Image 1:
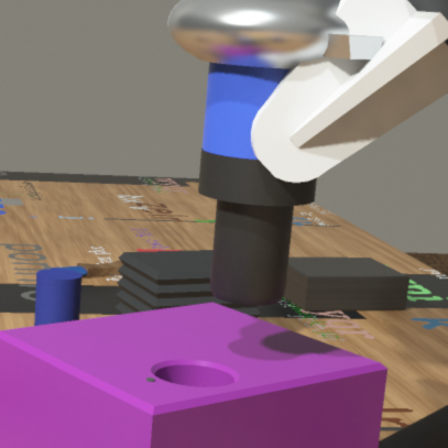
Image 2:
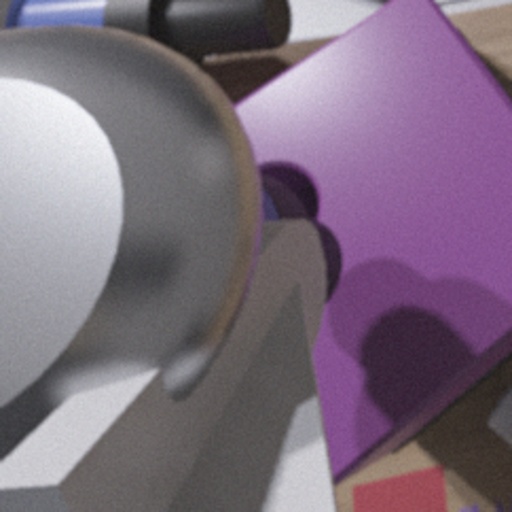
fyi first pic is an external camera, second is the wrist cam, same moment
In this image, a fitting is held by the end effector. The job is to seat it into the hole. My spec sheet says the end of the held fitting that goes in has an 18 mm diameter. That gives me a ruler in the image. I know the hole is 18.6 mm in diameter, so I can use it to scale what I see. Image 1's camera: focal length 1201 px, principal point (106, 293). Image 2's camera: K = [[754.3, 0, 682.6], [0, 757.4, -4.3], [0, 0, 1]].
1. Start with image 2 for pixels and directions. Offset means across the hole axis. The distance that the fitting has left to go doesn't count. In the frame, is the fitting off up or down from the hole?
down
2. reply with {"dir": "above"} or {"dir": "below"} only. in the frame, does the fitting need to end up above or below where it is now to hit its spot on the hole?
{"dir": "above"}
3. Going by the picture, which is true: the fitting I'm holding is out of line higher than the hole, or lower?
lower
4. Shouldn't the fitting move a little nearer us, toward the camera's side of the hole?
No
